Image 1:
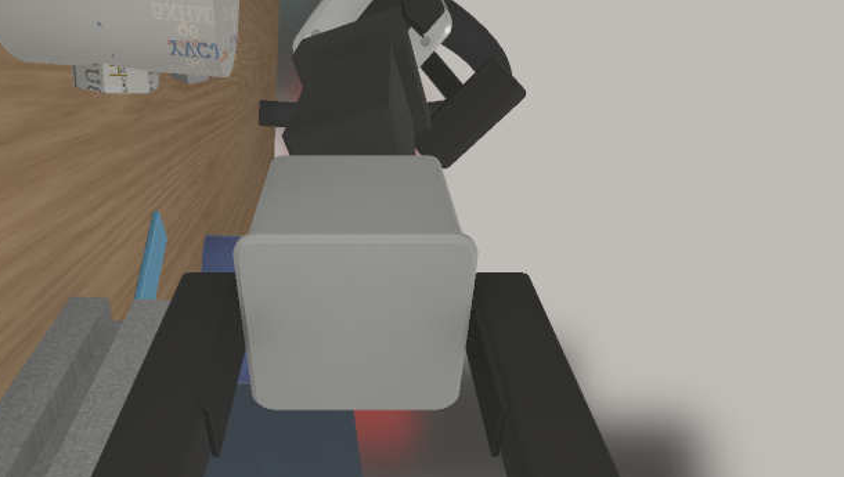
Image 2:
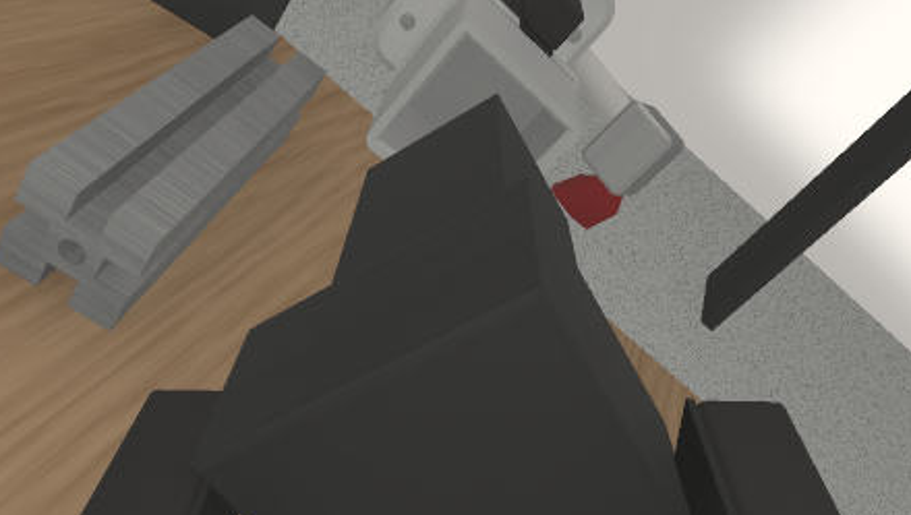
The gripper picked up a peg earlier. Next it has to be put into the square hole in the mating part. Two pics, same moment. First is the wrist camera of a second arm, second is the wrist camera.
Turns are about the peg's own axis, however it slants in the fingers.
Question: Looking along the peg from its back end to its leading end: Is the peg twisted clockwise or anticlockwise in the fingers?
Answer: Anticlockwise

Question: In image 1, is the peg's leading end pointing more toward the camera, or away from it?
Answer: Toward

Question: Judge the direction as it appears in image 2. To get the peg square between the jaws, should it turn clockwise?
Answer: Yes
